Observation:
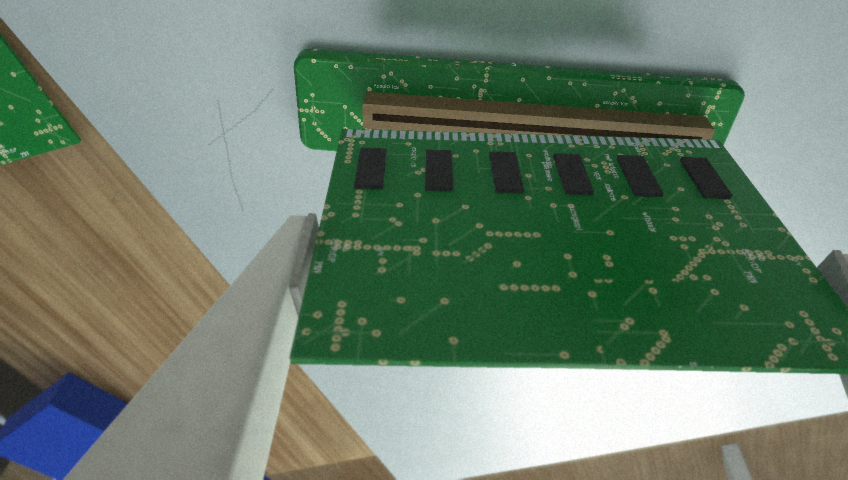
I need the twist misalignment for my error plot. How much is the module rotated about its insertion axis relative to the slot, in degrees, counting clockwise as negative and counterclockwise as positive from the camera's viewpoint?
2°
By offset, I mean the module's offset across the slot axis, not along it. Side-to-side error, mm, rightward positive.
-1.9 mm
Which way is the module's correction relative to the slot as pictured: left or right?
Right
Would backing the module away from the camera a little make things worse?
No
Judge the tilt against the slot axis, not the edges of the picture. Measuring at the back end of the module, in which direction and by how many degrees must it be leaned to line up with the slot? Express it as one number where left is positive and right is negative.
+2°
